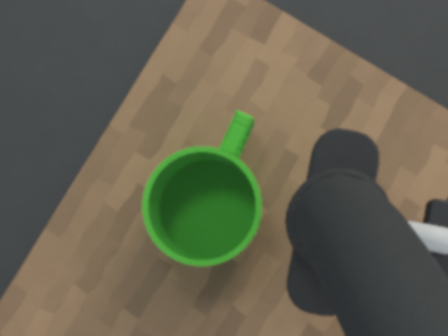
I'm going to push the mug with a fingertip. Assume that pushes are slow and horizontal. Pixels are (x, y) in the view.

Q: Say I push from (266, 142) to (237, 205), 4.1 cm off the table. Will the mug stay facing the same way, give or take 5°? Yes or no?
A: No
